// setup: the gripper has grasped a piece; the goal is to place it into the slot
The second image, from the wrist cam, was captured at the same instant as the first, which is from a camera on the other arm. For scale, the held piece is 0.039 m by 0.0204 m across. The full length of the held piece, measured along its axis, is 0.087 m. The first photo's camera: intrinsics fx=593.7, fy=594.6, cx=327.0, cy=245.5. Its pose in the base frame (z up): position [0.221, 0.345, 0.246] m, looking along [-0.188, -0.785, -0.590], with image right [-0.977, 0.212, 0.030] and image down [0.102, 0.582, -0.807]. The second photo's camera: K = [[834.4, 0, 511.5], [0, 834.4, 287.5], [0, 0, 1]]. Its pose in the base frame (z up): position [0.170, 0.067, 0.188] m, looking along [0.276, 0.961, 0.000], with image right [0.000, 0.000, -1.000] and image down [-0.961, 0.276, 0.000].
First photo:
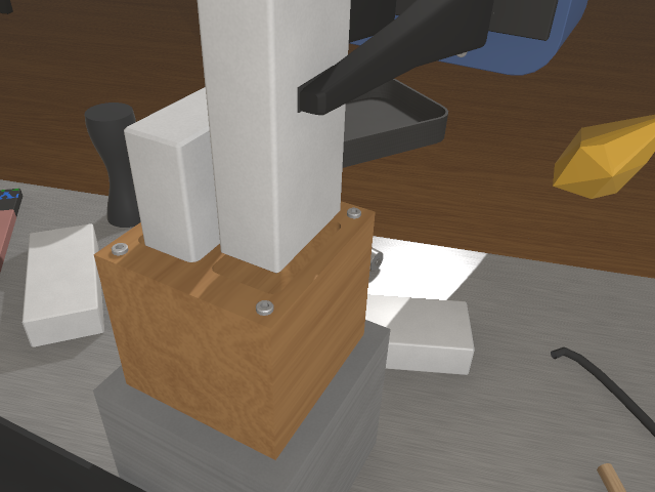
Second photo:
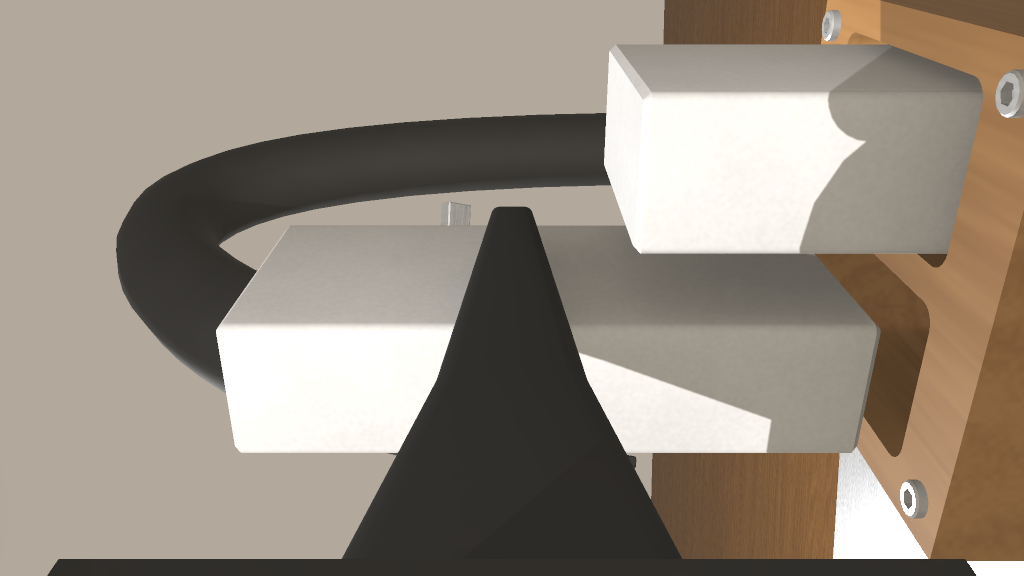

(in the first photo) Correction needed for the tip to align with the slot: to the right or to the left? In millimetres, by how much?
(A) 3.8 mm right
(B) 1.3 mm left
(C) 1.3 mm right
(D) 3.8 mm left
B
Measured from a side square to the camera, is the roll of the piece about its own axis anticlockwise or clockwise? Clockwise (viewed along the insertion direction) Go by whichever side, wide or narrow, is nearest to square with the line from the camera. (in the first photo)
clockwise
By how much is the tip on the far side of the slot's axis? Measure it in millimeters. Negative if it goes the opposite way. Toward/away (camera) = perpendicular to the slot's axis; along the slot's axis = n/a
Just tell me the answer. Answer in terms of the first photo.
0.1
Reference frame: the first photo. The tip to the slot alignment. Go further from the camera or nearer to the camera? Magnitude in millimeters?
0.1 mm nearer
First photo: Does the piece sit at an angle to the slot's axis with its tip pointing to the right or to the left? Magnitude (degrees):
0 deg
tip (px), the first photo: x=283, y=231
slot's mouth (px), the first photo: x=280, y=245
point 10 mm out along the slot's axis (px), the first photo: x=279, y=219
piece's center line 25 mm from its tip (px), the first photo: x=282, y=159
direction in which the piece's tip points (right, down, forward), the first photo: [-0.03, 0.81, 0.59]
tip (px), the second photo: x=822, y=328
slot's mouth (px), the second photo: x=855, y=320
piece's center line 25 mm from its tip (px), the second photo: x=661, y=328
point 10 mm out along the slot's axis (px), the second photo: x=791, y=320
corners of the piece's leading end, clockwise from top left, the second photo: x=793, y=230, x=881, y=330, x=856, y=447, x=779, y=326
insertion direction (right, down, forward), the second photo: [1.00, 0.00, 0.00]
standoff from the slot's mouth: 5.3 mm
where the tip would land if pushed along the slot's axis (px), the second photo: x=856, y=328
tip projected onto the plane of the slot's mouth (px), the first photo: x=283, y=245
